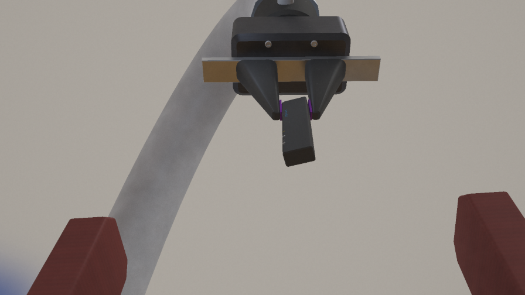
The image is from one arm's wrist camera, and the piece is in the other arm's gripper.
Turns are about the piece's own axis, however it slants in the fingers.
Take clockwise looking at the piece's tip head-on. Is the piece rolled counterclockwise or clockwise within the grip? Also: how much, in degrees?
15° counterclockwise
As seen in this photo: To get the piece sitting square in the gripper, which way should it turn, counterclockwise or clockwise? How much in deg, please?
15° clockwise
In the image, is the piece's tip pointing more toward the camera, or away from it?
toward
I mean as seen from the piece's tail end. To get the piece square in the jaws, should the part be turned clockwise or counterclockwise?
counterclockwise
